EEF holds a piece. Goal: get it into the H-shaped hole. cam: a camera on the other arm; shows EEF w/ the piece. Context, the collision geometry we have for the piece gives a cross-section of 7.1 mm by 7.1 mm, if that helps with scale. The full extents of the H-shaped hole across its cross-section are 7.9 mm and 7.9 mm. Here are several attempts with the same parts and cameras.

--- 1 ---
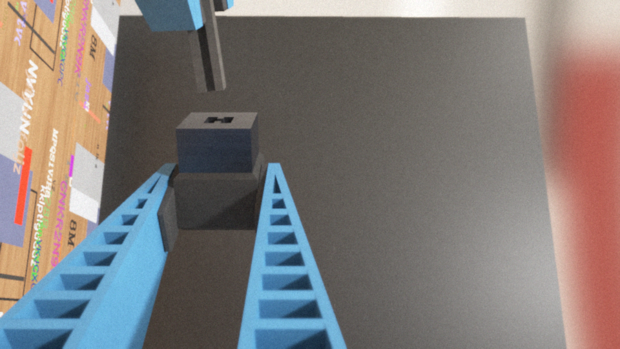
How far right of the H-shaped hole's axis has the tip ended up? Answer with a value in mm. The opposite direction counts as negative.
-1.4

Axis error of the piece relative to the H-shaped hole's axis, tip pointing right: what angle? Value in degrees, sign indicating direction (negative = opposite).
+6

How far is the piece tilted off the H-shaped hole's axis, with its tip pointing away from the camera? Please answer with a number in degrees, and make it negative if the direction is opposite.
-2

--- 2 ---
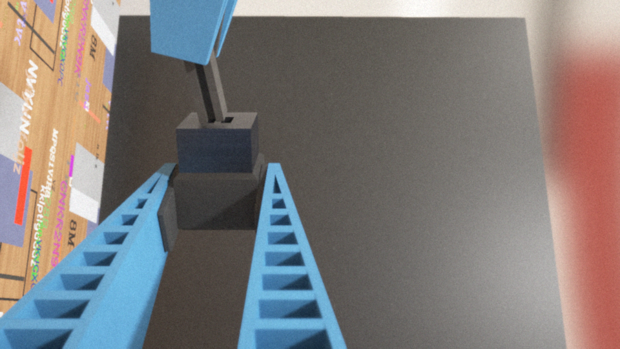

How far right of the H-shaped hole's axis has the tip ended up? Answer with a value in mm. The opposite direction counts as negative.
-1.5

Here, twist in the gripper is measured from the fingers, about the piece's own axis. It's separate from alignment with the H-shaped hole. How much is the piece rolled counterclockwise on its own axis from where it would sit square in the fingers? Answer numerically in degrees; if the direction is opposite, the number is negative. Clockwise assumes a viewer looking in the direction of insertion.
-1

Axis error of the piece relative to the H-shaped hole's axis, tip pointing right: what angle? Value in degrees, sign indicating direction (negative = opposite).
+9

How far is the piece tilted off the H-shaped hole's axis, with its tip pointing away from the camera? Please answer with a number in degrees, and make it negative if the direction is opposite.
+11

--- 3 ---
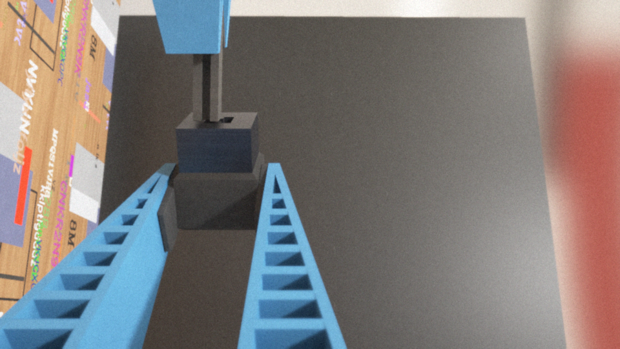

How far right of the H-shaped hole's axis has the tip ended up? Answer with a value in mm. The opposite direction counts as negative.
-3.4

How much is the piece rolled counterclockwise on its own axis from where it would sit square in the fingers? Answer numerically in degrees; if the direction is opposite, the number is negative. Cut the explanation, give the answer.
0

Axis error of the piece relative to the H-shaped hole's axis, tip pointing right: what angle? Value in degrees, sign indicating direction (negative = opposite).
-4

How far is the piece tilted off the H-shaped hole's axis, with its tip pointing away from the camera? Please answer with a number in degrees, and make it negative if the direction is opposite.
-4

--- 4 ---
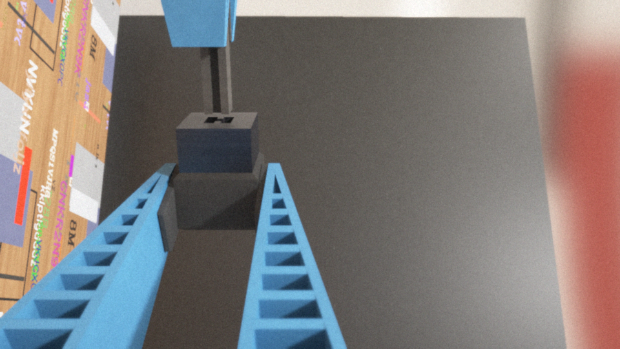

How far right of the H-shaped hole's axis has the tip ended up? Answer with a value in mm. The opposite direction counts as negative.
0.0

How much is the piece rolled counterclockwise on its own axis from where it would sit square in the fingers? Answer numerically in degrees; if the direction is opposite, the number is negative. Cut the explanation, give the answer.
0

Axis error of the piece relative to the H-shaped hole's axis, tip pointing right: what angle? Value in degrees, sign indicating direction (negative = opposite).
0

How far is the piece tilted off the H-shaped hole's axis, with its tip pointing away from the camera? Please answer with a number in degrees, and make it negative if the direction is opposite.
0

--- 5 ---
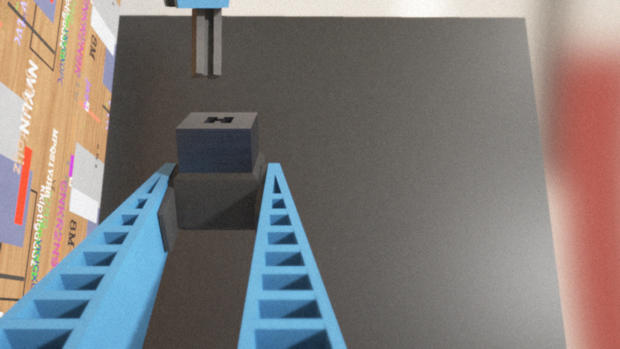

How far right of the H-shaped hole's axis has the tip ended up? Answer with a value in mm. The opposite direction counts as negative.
-3.0

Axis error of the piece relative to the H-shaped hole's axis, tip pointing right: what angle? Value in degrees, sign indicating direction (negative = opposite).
-4

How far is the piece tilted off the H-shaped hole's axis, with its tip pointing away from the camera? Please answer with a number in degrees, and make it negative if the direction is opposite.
-19

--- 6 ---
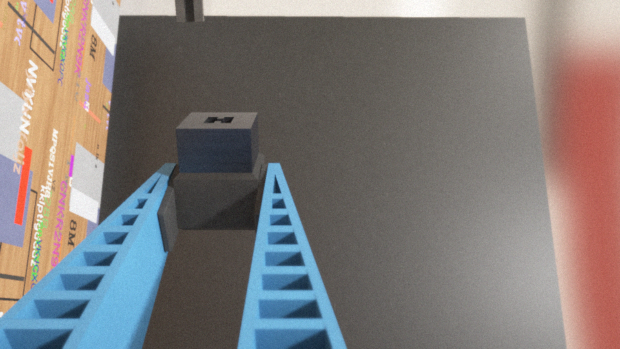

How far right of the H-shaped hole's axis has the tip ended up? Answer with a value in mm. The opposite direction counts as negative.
-6.2

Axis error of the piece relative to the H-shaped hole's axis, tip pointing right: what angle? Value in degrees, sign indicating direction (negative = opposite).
0

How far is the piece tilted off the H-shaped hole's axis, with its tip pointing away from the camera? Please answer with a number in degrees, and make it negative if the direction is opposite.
0

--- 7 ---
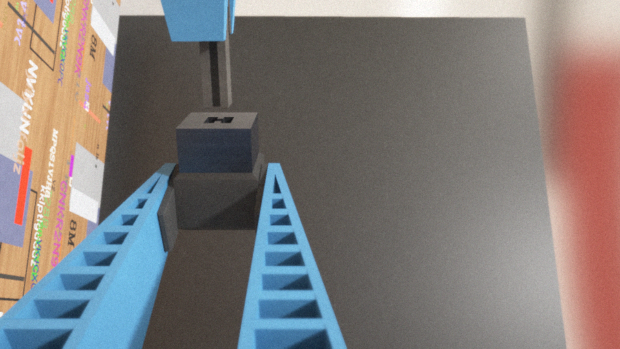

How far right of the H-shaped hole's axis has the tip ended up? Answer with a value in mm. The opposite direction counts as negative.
-0.1

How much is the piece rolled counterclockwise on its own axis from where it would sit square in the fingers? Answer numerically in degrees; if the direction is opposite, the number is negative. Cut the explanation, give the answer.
0

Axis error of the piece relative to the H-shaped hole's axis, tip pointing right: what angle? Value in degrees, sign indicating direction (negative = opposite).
0

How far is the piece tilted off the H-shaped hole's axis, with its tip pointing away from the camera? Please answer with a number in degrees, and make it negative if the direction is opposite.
0

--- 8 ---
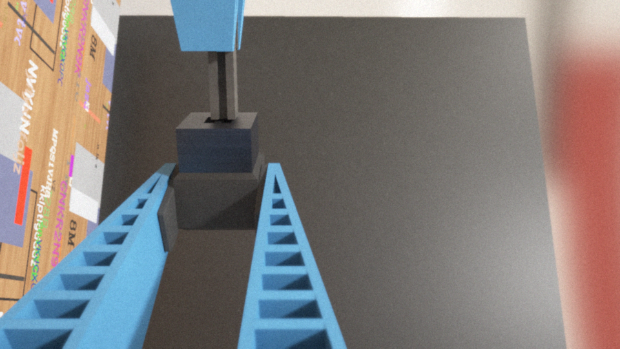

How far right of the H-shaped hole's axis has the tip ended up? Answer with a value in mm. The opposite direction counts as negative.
+1.7

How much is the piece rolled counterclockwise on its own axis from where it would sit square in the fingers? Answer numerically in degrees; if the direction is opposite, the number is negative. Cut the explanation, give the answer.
0

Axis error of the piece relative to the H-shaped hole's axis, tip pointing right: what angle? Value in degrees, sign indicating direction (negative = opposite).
-1

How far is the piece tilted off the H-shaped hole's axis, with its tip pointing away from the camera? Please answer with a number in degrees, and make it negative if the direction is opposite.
-4
